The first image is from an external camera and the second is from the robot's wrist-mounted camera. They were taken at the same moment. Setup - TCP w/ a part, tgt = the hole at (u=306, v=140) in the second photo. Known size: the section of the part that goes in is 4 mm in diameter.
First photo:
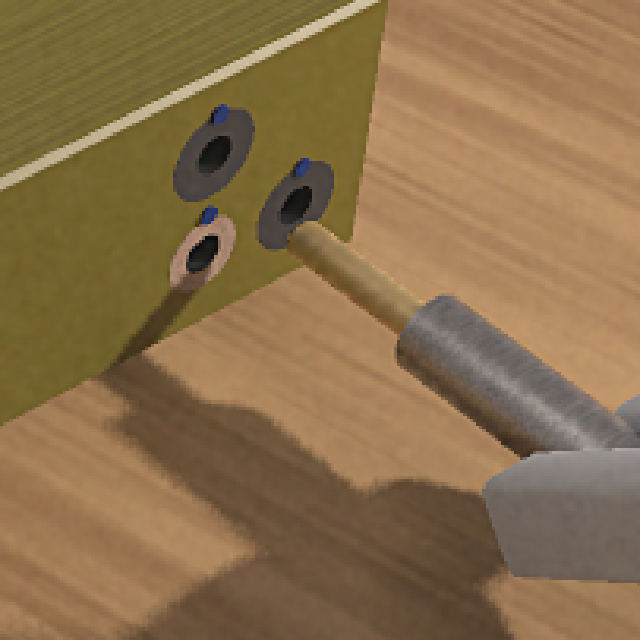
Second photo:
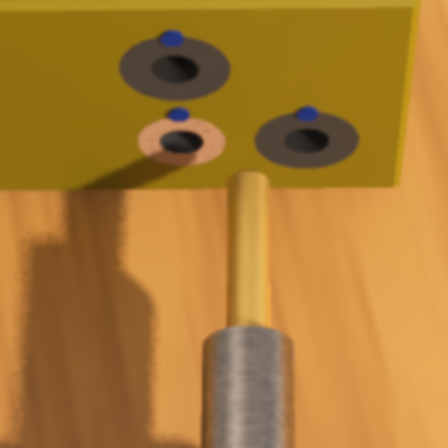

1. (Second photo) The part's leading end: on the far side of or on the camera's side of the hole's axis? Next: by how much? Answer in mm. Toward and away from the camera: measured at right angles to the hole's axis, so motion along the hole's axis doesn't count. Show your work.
The second photo: tip at (248, 176), hole at (306, 140)
The first photo: tip at (298, 234), hole at (295, 205)
Let g be the gap along the axis, d the offset away from the second photo's camera, and s the offset to the right in the second photo
s ≈ -5.7 mm
In the second photo it looks 3.3 mm out along the axis: 0.84 g + 0.54 d + 0.01 s = 3.3
In the first photo it looks 2.1 mm across the axis (down is positive): 0.67 d - 0.74 s = 2.1
Solving: g = 6.0 mm, d = -3.2 mm
So: Camera's side, 3.2 mm
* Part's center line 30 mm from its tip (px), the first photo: (518, 399)
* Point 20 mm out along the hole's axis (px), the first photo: (436, 310)
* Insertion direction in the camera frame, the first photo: [-0.58, -0.59, 0.56]
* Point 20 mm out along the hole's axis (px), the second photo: (310, 321)
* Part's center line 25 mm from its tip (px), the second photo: (248, 417)
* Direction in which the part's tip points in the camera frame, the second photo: [0.00, -0.88, 0.48]
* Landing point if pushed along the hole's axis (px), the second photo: (248, 123)
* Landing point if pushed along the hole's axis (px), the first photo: (255, 202)
